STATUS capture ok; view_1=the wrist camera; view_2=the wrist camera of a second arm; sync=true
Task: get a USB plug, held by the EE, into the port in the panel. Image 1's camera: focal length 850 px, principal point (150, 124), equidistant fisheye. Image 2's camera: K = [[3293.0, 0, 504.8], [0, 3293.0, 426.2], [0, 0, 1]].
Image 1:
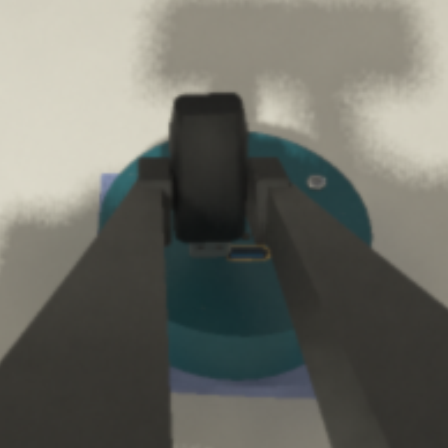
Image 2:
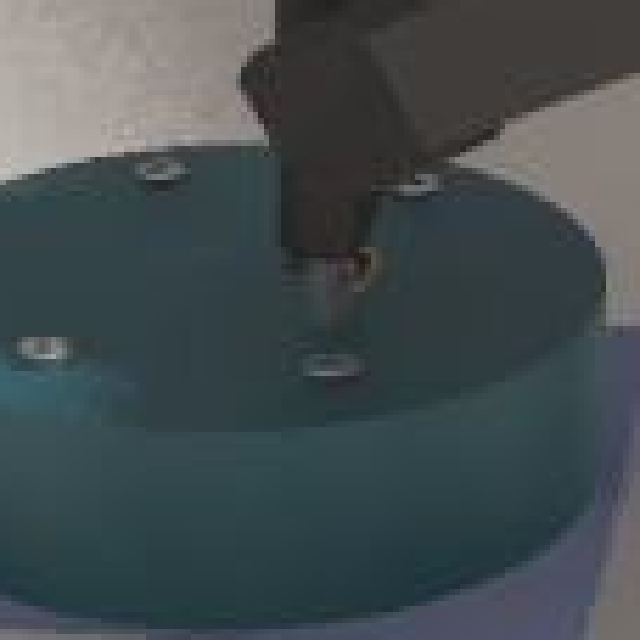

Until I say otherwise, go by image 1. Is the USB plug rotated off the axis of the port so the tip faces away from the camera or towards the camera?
away

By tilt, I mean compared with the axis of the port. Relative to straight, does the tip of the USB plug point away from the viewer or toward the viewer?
away

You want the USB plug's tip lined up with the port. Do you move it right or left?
right

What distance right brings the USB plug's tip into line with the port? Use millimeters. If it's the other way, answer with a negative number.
+7.5
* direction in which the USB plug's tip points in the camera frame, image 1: [0.06, 0.73, 0.68]
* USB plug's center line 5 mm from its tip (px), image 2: (333, 246)
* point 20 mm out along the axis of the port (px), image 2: (343, 27)
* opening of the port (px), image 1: (247, 253)

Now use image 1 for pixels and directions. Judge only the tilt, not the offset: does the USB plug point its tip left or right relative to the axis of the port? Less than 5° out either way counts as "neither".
neither

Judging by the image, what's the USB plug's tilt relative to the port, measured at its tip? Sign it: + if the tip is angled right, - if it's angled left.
3.1°
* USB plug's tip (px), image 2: (333, 305)
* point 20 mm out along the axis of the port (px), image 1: (256, 183)
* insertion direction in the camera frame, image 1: [0.00, 0.75, 0.67]
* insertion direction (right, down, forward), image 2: [0.00, 0.90, 0.43]
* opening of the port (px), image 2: (348, 271)
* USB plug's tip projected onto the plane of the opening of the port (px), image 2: (333, 309)
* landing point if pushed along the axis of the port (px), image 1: (209, 254)
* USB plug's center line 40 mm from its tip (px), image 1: (208, 104)
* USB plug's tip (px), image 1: (209, 253)

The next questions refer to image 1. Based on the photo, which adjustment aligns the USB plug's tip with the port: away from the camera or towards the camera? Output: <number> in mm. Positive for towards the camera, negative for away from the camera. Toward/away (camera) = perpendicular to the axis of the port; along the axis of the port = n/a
-1.3

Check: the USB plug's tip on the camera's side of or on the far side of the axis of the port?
camera's side
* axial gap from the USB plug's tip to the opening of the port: 0.4 mm

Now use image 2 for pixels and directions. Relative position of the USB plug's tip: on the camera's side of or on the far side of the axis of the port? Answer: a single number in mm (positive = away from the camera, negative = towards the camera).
-7.5

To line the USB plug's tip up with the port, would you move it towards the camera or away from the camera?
away
